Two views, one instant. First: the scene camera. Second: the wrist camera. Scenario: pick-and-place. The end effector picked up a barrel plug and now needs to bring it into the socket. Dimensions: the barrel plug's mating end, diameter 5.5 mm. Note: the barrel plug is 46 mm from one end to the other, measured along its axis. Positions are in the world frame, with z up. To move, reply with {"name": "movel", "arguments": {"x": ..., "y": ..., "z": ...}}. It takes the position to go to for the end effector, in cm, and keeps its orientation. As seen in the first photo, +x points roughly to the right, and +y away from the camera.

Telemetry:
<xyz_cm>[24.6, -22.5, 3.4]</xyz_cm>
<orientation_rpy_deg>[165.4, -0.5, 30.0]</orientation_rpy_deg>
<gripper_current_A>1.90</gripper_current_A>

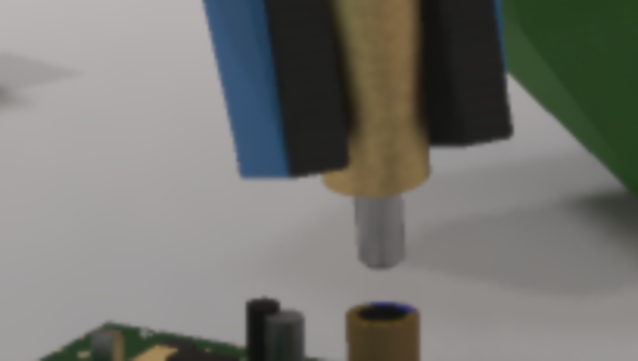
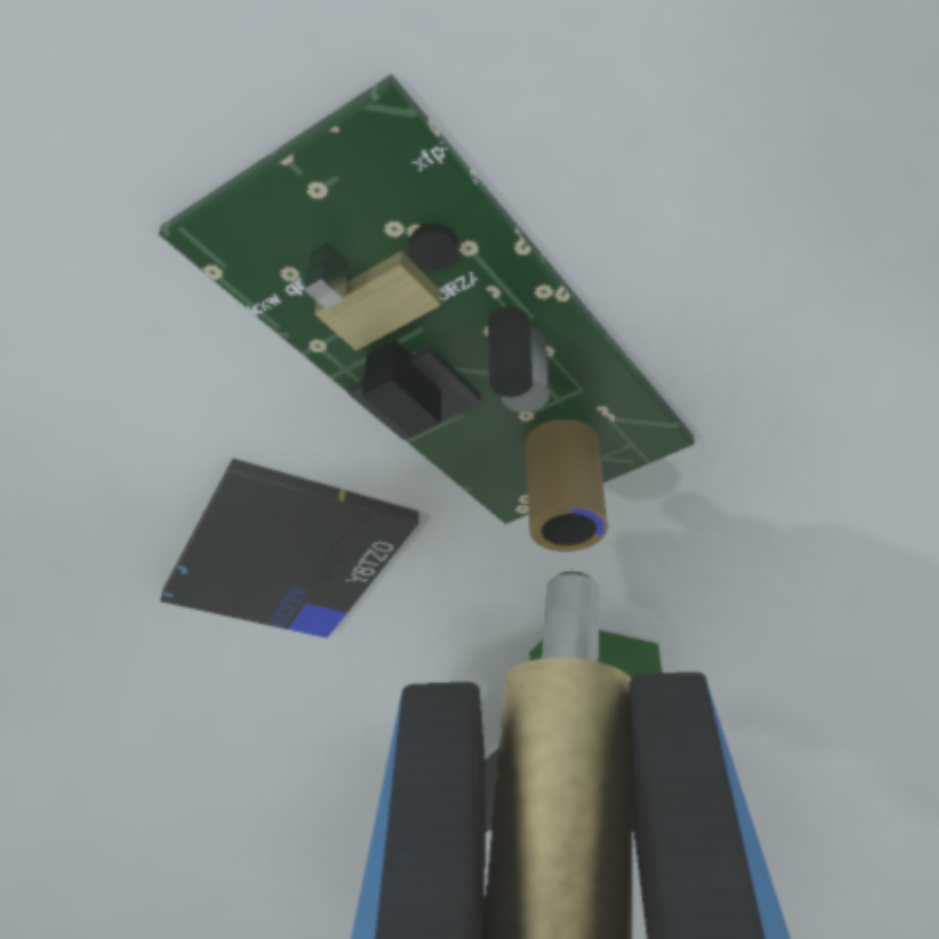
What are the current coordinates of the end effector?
[24.6, -22.5, 3.4]
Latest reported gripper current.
1.90 A
